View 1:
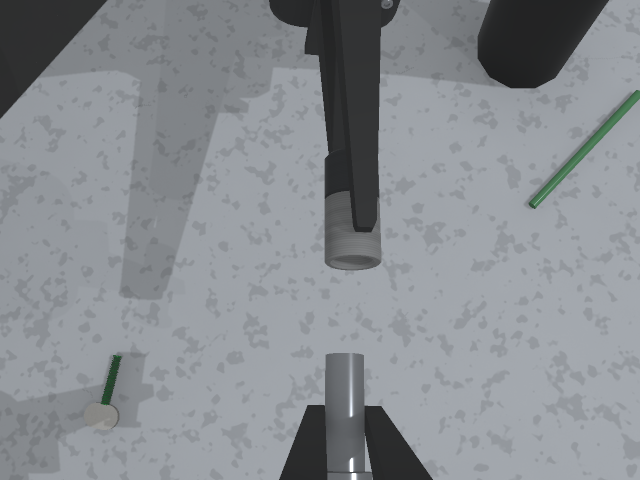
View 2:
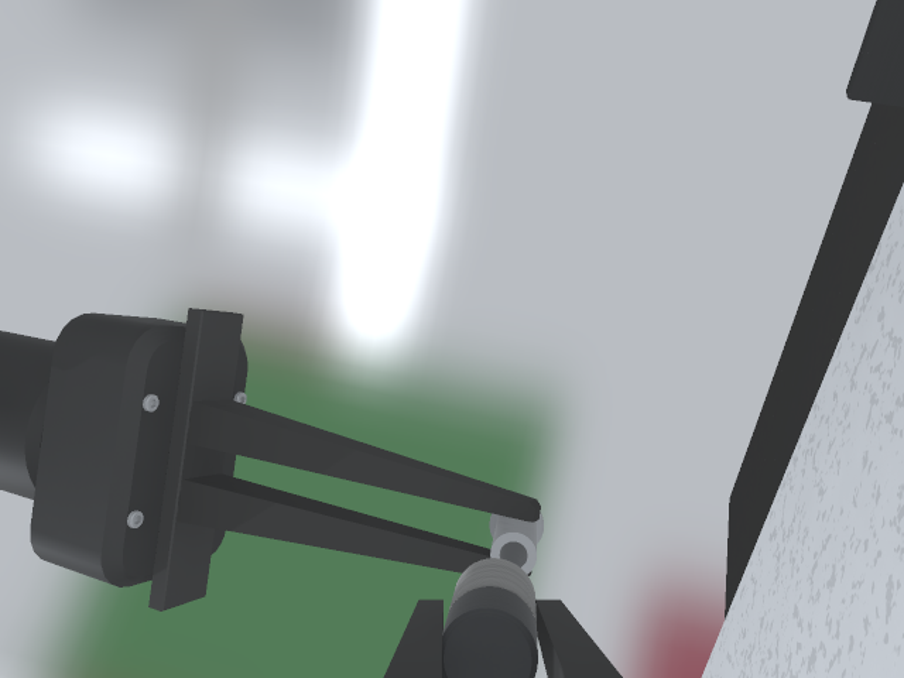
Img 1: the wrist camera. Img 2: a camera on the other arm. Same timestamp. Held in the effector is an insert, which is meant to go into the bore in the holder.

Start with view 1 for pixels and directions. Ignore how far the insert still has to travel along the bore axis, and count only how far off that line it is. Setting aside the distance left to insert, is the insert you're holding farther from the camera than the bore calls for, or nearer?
Farther
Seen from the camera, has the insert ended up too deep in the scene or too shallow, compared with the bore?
Too deep
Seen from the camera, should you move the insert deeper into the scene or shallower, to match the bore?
Shallower
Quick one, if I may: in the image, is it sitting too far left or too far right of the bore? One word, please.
left
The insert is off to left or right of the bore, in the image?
Left
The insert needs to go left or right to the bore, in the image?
Right
